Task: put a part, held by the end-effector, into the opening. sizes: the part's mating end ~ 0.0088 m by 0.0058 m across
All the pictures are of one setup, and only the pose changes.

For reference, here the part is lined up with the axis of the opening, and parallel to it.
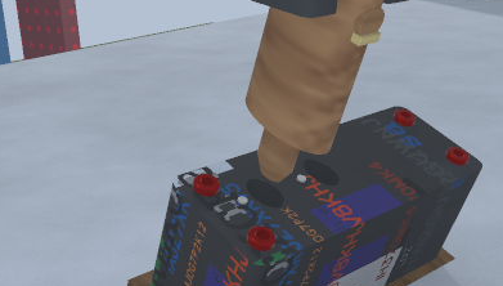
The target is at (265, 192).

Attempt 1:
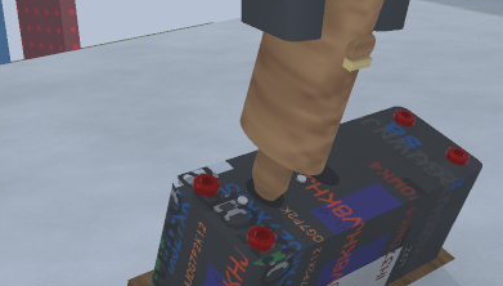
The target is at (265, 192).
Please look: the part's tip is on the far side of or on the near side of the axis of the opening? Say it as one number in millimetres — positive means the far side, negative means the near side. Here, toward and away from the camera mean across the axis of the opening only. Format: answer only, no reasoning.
0
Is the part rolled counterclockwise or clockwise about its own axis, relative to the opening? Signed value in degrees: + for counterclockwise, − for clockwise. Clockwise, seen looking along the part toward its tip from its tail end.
0
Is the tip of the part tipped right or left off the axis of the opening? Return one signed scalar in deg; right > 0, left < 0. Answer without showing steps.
0
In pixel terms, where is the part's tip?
(265, 192)

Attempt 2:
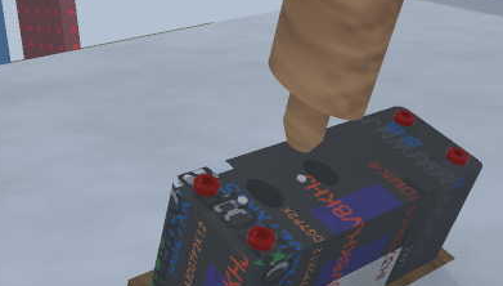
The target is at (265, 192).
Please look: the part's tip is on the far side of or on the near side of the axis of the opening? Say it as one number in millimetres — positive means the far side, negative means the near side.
-7
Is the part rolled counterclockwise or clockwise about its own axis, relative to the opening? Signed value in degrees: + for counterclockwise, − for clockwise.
0
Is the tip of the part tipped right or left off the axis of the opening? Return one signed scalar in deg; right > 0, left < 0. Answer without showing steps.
2
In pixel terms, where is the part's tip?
(298, 143)

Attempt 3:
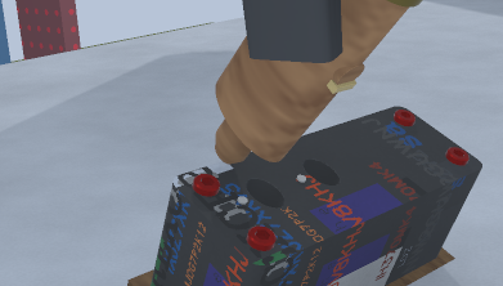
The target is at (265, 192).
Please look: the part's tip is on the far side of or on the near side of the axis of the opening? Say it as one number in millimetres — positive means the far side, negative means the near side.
8
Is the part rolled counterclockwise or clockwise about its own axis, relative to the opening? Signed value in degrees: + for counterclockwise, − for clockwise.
0
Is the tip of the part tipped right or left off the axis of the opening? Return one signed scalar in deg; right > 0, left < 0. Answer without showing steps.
-15
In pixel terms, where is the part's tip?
(224, 153)
